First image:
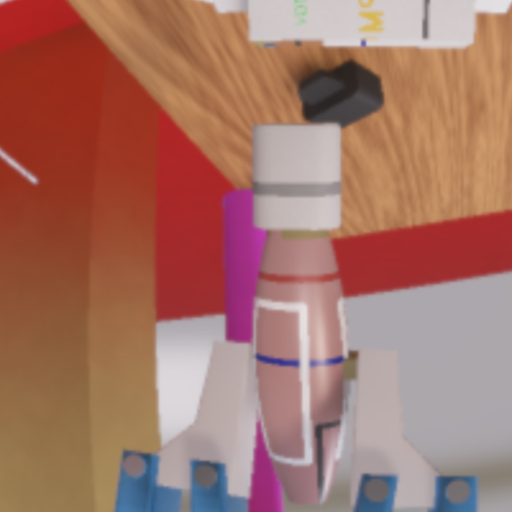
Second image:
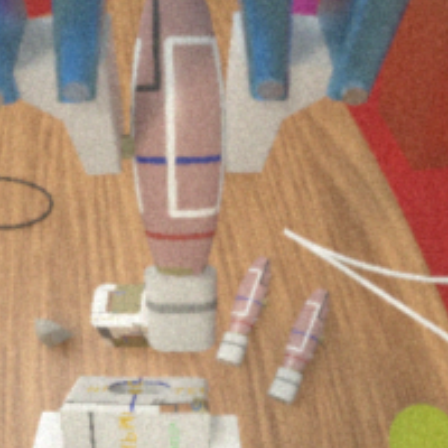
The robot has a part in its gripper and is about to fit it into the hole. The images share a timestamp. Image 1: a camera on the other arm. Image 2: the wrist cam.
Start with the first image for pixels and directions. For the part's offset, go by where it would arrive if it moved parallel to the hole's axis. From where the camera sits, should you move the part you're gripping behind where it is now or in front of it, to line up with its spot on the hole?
Behind
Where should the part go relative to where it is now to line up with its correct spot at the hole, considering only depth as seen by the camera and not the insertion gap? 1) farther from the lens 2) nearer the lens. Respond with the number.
1
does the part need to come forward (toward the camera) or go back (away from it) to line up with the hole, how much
back, 7 mm
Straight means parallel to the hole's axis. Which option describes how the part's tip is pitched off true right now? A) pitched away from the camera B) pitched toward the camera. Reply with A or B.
A
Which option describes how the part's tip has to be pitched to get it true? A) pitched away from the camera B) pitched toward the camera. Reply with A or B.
B
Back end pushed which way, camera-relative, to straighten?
Away from the camera.
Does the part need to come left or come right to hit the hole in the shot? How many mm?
Right, 13 mm
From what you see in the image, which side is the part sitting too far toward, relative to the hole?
The left
